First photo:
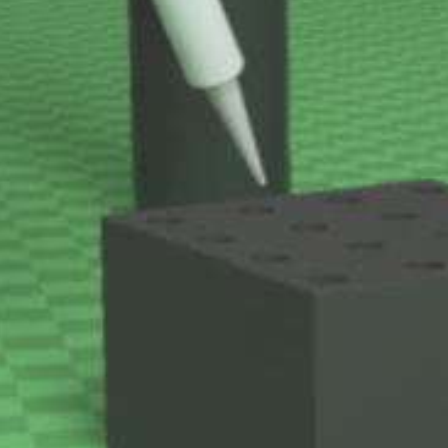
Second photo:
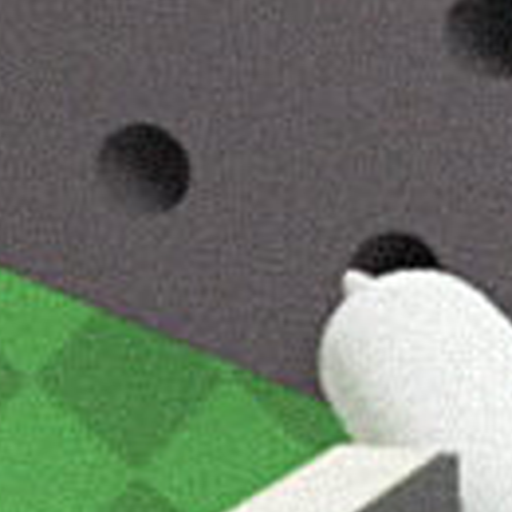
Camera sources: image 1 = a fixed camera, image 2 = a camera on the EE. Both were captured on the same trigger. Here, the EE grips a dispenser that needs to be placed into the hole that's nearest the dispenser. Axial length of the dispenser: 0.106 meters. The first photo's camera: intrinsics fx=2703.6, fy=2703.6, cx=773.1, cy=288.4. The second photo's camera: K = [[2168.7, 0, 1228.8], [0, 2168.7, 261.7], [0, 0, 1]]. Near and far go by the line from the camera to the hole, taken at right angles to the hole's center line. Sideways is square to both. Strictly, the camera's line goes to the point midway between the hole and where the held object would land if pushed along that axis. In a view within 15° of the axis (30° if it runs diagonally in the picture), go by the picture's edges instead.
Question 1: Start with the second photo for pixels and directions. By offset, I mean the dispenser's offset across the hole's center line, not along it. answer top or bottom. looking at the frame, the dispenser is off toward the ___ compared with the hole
top
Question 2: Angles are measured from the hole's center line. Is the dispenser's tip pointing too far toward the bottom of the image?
No
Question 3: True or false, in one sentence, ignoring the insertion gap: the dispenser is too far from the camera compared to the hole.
True, it is too far from the camera.
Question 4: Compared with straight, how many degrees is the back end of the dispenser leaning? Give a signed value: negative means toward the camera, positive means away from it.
-25.3°
